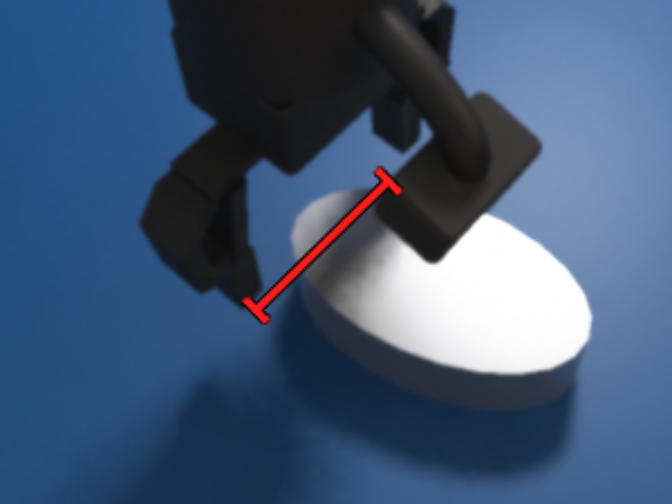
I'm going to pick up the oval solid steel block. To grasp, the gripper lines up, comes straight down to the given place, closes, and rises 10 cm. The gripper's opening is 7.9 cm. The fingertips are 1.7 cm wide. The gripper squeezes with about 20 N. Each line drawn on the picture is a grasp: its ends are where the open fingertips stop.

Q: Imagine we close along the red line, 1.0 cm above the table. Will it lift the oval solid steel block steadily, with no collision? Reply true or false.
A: false
